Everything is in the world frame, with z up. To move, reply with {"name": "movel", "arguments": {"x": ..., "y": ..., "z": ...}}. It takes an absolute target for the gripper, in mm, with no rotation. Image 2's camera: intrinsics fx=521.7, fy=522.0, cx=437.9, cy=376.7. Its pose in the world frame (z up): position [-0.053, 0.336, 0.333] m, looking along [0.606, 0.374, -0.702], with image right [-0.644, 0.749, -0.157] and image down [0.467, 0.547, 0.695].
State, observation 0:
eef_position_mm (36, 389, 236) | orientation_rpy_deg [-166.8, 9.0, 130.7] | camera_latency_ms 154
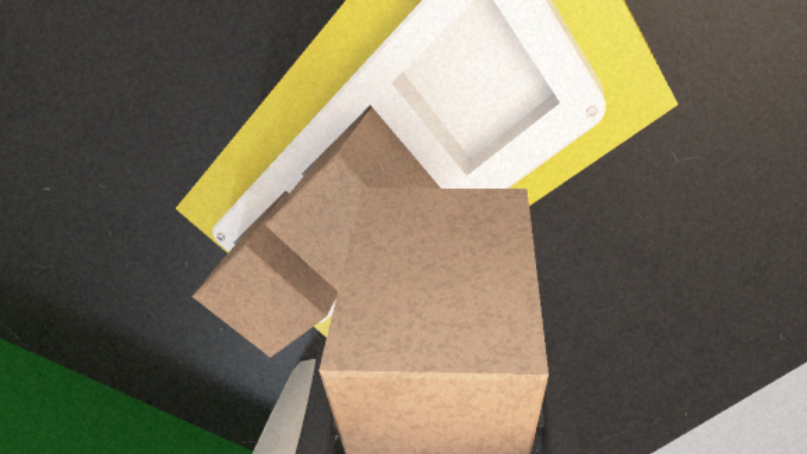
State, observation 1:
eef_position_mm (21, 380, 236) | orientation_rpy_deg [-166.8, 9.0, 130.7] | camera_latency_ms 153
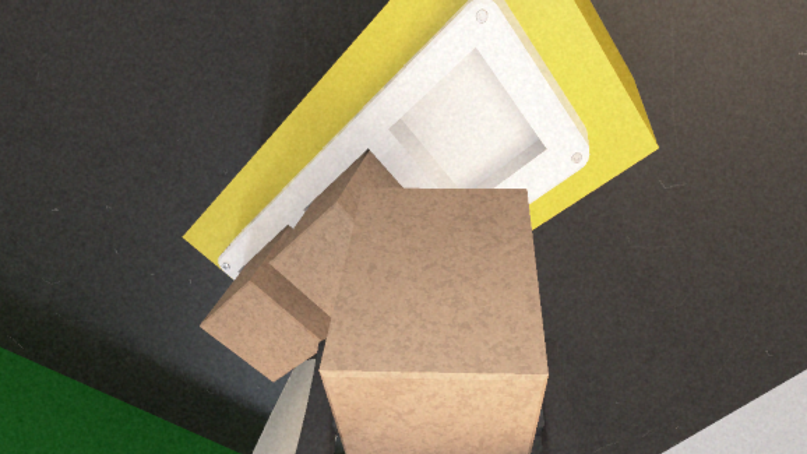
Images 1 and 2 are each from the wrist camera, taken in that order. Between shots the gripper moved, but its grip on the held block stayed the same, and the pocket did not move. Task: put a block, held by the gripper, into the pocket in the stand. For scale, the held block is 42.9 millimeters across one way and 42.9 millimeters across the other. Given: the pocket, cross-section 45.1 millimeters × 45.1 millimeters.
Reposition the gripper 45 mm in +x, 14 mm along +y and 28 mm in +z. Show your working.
Now at (21, 380, 236)
Move by (45, 14, 28)
x: 21 + 45 = 66
y: 380 + 14 = 394
z: 236 + 28 = 264
Answer: {"name": "movel", "arguments": {"x": 66, "y": 394, "z": 264}}
